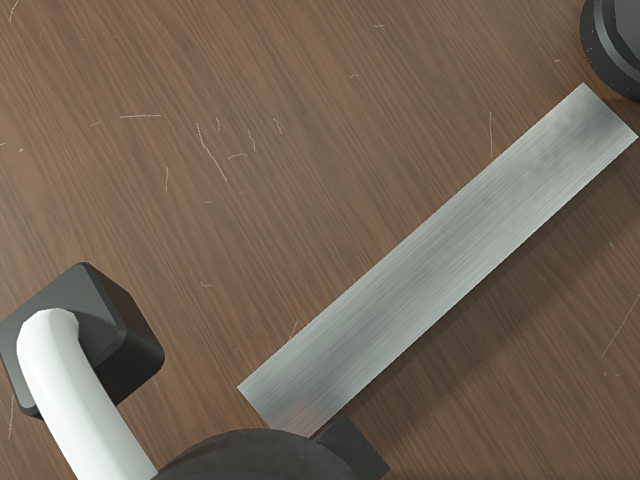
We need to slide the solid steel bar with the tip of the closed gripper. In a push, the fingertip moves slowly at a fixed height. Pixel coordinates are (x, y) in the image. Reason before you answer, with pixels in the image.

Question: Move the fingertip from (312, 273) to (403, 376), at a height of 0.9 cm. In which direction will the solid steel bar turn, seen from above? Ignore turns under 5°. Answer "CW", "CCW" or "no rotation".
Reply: Center of mass: (441, 259)
Looking along the push, its line passes 5.4 cm right of the center of mass.
Pushing on the right turns it counterclockwise.
Answer: CCW
